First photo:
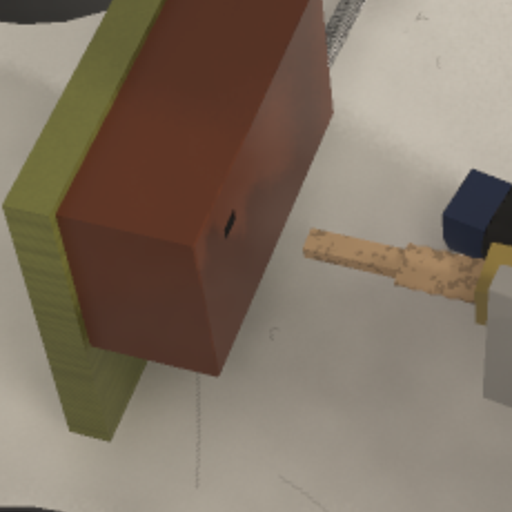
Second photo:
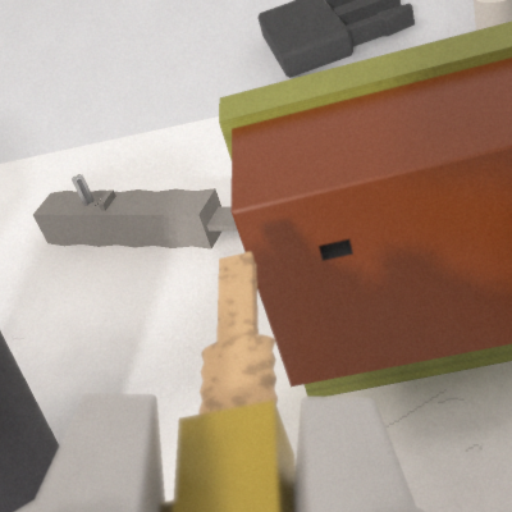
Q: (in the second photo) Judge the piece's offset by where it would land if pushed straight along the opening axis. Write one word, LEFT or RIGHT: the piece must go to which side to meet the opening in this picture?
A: RIGHT
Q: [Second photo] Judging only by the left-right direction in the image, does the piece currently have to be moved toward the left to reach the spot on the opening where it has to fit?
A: No
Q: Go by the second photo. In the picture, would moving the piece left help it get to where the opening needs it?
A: No
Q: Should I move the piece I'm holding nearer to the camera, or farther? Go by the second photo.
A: I should move it farther.
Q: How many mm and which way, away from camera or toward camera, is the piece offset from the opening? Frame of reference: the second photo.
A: 12.7 mm toward the camera.
